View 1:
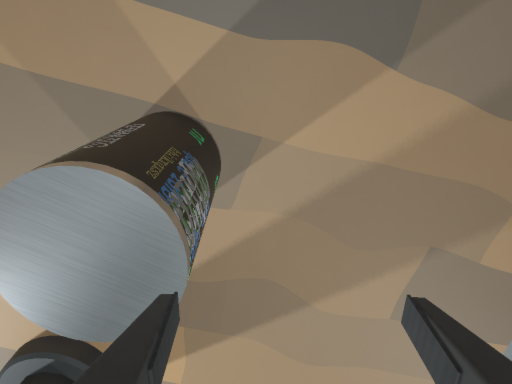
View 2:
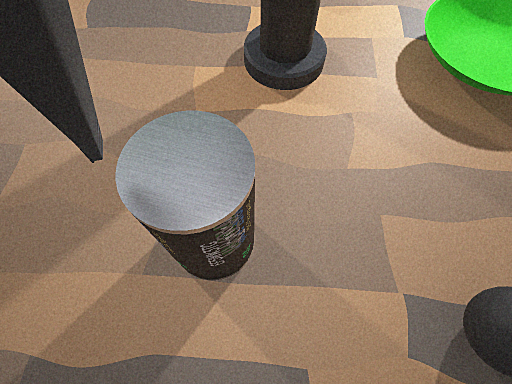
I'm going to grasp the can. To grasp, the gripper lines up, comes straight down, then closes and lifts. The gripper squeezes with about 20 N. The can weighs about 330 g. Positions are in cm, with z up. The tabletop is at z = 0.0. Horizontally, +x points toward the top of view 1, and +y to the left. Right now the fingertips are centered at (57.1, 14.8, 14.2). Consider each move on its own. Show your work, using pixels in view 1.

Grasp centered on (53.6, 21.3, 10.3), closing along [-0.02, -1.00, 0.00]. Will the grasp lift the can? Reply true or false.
Open fingertips: (48, 310) and (195, 312)
Their height above the table: 10.3 cm
Way in: clear.
The fingers overlap it by 1.9 cm from their tips.
They meet a corner or a slope.
That's too steep for friction to hold.
Answer: false

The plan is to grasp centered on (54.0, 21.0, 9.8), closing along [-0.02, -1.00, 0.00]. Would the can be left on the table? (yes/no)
Open fingertips: (58, 296) and (202, 298)
Their height above the table: 9.8 cm
Way in: clear.
The fingers overlap it by 2.4 cm from their tips.
They meet a corner or a slope.
That's too steep for friction to hold.
Answer: yes

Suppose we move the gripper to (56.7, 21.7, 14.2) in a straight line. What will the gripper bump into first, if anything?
Path of the gripper's tip: (291, 307) to (40, 317)
Height above the table: 14.2 cm to 14.2 cm
Nothing is in the way.
Answer: Nothing
